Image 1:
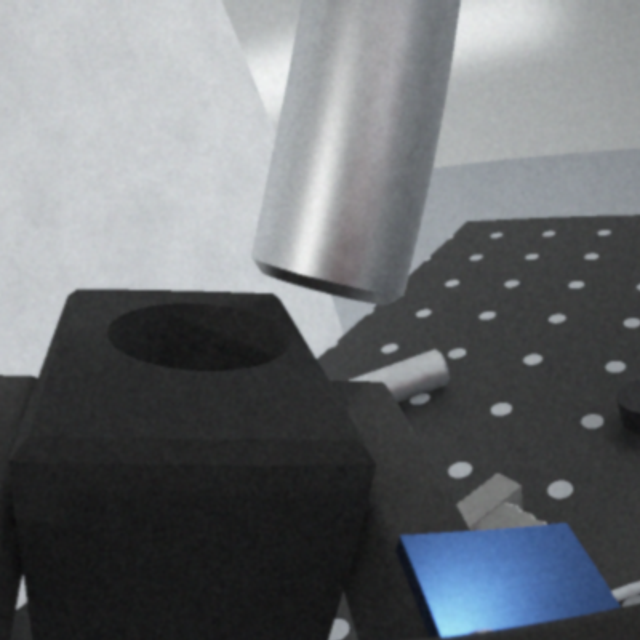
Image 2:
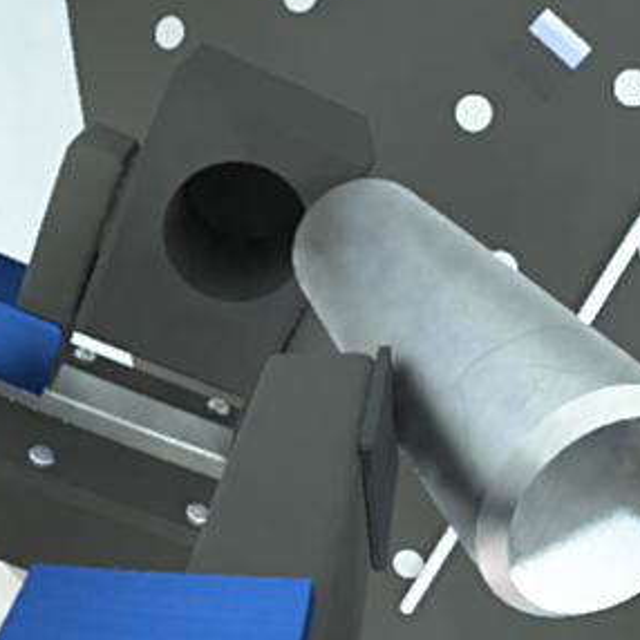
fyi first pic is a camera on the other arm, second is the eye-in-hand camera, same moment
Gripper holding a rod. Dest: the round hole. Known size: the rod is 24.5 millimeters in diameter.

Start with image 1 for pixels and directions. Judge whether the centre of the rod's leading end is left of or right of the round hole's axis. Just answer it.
right

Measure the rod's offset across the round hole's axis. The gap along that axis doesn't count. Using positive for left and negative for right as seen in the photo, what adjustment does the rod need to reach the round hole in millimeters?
+18.0 mm

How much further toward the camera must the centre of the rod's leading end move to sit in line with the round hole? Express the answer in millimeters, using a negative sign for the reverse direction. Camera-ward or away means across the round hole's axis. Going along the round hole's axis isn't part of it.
12.2

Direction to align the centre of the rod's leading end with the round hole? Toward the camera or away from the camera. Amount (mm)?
toward, 12.2 mm

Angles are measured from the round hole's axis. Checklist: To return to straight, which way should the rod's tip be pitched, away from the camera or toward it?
The tip should be pitched 10° away from the camera.

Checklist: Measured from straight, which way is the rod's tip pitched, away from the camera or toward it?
The tip is pitched 10° toward the camera.

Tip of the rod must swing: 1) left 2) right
2
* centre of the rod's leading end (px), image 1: (324, 286)
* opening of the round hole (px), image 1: (198, 332)
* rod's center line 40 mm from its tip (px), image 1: (375, 39)
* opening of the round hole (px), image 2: (235, 233)
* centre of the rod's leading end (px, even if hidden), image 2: (362, 247)
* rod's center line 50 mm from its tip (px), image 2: (472, 367)
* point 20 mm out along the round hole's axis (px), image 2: (224, 277)
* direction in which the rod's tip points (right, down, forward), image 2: [-0.39, -0.39, 0.84]
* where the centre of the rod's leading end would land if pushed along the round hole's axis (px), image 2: (361, 237)
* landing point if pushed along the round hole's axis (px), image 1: (321, 316)
